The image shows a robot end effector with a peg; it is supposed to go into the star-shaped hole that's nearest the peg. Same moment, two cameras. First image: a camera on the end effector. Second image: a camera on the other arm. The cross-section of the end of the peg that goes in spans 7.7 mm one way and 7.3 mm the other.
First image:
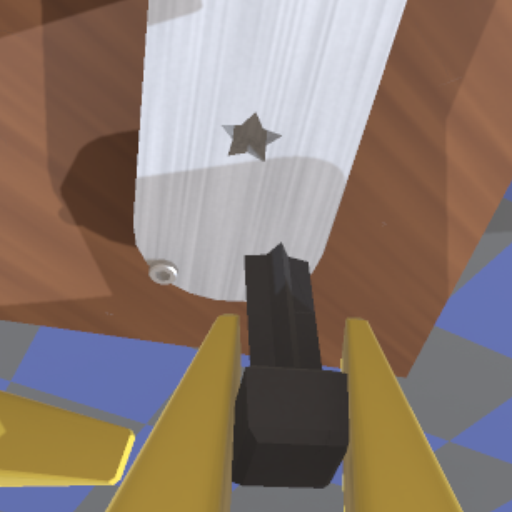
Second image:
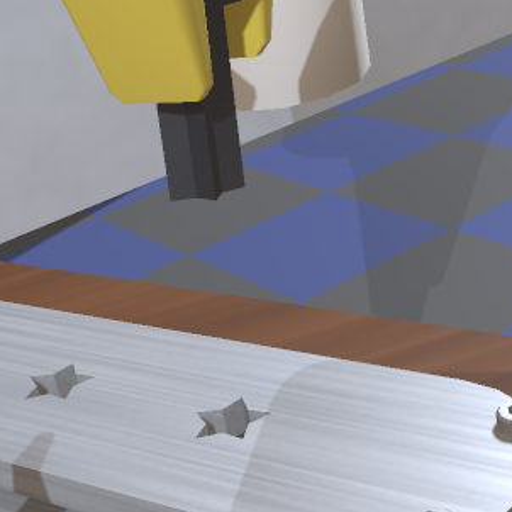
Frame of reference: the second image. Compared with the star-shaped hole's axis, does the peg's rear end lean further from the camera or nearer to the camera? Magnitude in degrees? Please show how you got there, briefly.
Leading end at (204, 191)
10 mm back along its center line: (191, 90)
If it were straight, that would be at (184, 94)
The difference has a component of 2.3 px further from the camera
At about 2.89 px/mm, that's 2.3 / 2.89 = 0.8 mm
Its rear end leans asin(0.8 / 10) = 5° that way, so its leading end points nearer to the camera
Answer: further, 5°
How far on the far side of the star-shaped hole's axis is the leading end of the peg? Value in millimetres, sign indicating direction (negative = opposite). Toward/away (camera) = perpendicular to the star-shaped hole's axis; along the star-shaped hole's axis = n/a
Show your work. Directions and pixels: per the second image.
The second image: leading end at (204, 191), star-shaped hole at (229, 419)
The first image: leading end at (274, 266), star-shaped hole at (250, 138)
Let g be the gap along the axis, d the offset away from the second image's camera, and s the offset to the right in the second image
s ≈ 2.3 mm
In the second image it looks 22.7 mm out along the axis: 0.86 g + 0.51 d - 0.01 s = 22.7
In the first image it looks 14.3 mm out along the axis: 0.6 g - 0.48 d + 0.64 s = 14.3
Solving: g = 24.3 mm, d = 3.6 mm
Answer: 3.6
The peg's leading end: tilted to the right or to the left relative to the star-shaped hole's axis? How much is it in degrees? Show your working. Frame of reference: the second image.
Leading end at (204, 191)
10 mm back along its center line: (191, 90)
If it were straight, that would be at (184, 94)
The difference has a component of 7.1 px to the right
At about 10.42 px/mm, that's 7.1 / 10.42 = 0.7 mm
Its rear end leans asin(0.7 / 10) = 4° that way, so its leading end points to the left
Answer: left, 4°
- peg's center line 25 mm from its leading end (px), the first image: (291, 454)
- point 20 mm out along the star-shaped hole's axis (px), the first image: (240, 238)
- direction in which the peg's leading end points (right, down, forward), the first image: [-0.07, -0.75, 0.65]
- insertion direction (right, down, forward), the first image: [0.03, -0.74, 0.67]
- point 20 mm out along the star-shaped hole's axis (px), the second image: (192, 248)
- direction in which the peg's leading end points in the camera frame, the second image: [0.11, 0.91, 0.40]
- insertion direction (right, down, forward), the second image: [0.17, 0.86, 0.47]
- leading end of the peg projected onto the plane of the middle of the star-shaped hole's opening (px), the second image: (247, 399)
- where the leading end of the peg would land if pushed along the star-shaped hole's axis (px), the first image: (280, 140)
